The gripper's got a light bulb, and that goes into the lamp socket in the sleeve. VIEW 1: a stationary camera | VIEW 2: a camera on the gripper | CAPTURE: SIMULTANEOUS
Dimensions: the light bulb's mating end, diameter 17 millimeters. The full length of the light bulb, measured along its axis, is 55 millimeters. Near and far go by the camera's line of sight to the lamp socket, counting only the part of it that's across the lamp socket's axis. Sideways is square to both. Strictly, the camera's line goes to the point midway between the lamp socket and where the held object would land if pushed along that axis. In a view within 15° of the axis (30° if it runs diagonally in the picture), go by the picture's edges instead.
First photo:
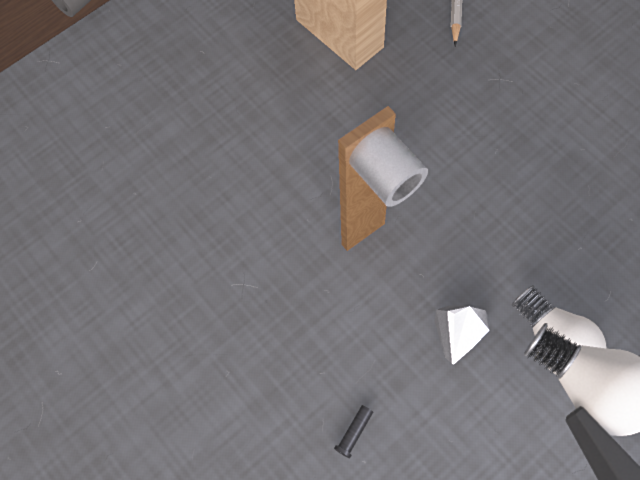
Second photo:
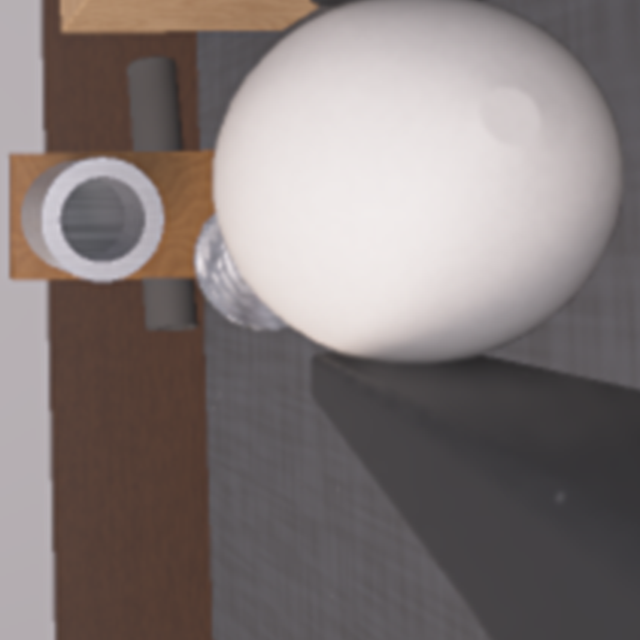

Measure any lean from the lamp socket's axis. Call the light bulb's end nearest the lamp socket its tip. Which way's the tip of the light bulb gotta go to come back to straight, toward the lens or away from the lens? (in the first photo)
Away
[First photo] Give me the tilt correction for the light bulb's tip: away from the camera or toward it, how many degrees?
Away from the camera, 7°
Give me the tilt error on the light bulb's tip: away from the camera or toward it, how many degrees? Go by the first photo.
Toward the camera, 7°
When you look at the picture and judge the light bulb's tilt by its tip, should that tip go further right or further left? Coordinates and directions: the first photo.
The tip should go further right.
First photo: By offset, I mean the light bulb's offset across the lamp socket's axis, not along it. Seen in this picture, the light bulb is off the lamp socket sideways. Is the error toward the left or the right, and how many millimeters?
Toward the left, 3.0 mm
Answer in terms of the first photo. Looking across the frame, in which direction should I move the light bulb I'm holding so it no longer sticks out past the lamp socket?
To the right.
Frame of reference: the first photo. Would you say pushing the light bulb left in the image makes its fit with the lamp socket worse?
Yes
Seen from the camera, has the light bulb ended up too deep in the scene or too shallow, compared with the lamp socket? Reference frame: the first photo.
Too shallow
